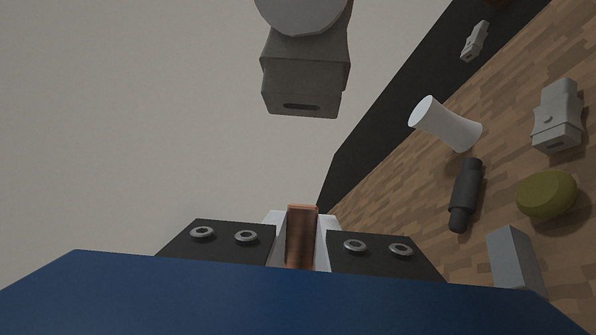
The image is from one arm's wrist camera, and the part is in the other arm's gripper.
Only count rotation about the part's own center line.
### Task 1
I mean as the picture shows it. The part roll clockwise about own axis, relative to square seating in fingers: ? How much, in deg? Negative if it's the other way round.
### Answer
4

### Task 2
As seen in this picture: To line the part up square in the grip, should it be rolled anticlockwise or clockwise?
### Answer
Anticlockwise

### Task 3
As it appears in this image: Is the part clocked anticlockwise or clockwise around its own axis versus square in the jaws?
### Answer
Clockwise
